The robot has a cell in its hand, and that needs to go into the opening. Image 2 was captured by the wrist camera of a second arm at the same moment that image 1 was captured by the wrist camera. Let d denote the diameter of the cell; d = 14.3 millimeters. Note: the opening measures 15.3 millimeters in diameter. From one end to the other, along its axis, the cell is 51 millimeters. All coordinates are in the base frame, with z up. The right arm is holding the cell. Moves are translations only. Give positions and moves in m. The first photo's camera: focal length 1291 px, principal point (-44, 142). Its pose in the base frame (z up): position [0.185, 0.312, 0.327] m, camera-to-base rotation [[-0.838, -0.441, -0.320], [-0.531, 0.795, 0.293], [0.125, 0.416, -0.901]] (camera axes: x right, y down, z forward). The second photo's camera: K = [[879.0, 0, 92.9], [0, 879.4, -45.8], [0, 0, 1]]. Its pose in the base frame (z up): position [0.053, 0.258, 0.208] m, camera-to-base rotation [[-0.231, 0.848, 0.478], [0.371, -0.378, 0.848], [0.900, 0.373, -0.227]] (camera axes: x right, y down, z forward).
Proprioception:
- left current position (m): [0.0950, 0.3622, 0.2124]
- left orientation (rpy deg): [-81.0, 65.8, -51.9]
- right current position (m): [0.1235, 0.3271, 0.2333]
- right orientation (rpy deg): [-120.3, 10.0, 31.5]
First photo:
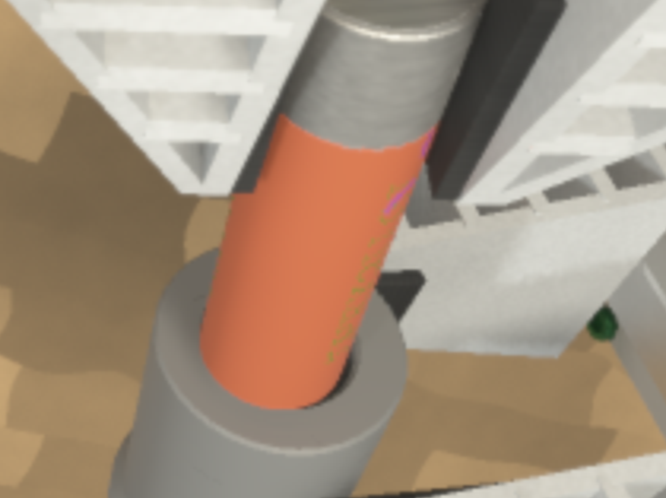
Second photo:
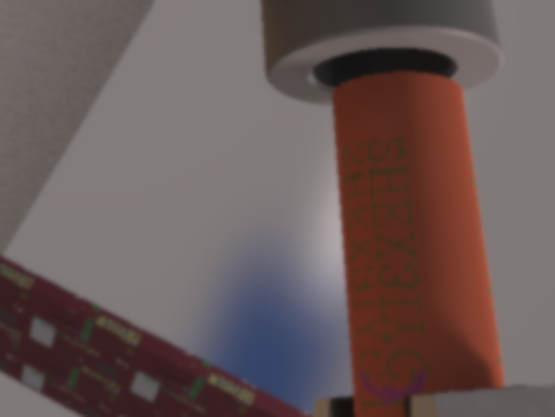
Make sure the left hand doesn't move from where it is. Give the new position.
[0.0950, 0.3622, 0.2124]

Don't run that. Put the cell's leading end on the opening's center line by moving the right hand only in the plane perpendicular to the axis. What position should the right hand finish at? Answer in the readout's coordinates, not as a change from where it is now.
[0.1224, 0.3253, 0.2315]
